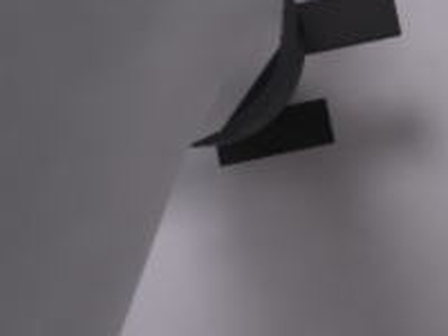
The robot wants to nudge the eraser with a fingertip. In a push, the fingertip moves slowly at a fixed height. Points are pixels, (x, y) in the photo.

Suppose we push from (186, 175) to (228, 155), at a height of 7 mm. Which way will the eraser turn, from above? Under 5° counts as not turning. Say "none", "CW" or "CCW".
none
